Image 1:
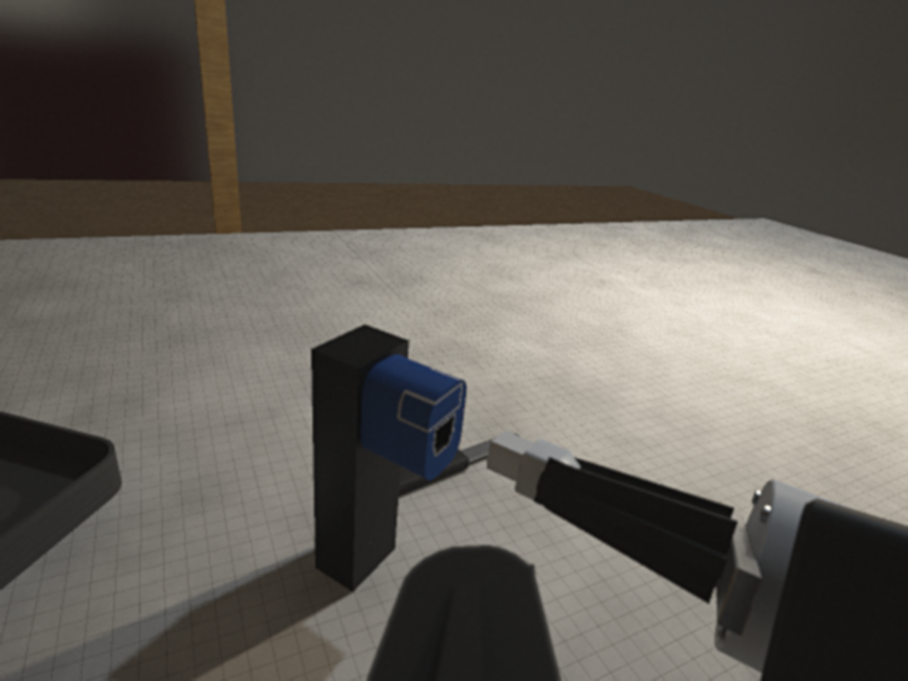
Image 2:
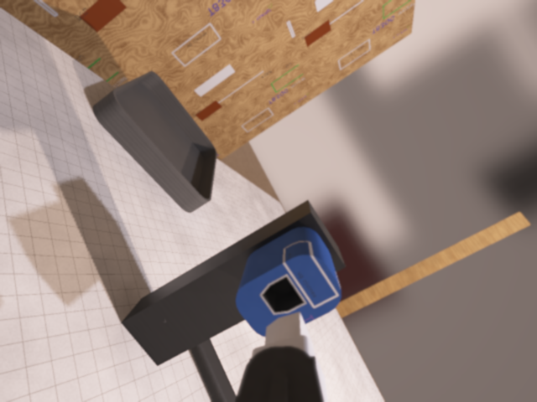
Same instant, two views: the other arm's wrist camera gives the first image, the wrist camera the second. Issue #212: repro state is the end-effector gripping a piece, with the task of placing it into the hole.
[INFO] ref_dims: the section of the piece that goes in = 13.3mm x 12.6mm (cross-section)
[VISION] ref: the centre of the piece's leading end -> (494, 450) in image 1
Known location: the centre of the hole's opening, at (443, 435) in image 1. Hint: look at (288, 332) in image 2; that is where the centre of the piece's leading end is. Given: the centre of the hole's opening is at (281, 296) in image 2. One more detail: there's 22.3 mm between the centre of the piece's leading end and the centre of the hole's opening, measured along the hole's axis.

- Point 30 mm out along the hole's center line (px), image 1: (509, 465)
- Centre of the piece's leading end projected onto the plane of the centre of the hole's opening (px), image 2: (289, 296)
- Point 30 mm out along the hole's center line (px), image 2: (279, 350)
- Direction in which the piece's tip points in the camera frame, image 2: [0.07, -0.25, 0.96]
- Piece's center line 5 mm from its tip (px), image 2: (288, 343)
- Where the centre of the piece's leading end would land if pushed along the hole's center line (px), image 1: (445, 428)
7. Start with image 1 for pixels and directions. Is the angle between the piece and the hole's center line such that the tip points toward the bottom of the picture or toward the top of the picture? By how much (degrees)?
0°
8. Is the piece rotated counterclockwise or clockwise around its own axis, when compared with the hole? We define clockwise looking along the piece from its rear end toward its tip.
Clockwise
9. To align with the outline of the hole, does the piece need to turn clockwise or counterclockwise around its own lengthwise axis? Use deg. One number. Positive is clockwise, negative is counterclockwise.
-11
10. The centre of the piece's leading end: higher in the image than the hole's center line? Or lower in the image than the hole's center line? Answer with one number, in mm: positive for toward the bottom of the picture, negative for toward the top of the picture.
-3
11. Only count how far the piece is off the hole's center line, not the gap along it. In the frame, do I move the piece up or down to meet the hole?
down
